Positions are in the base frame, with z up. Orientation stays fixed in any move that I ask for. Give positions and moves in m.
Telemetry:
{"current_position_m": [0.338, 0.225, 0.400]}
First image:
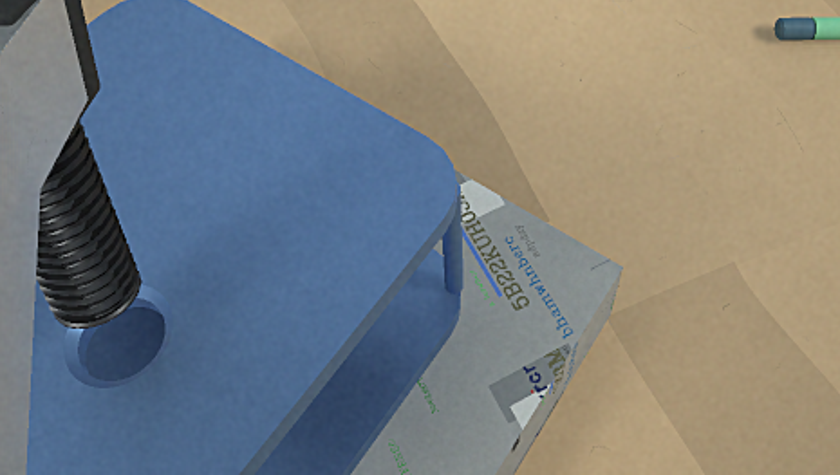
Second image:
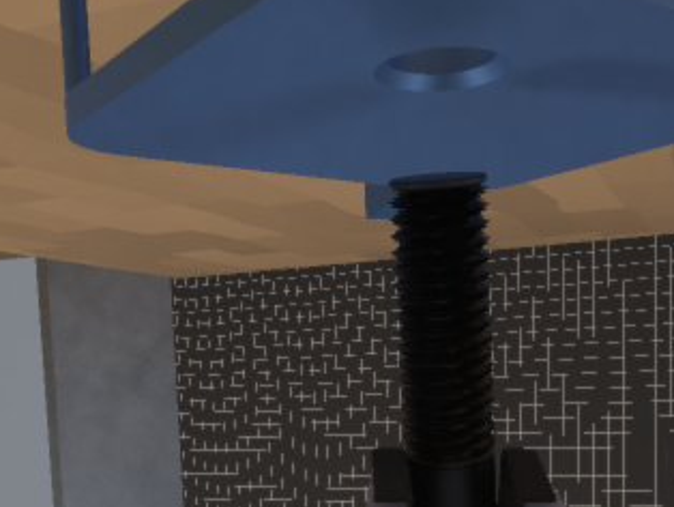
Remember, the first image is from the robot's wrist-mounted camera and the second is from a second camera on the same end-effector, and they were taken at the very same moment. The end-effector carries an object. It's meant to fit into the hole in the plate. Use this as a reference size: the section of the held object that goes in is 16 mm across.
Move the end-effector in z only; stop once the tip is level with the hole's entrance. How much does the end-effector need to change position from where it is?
[0.000, 0.000, -0.015]
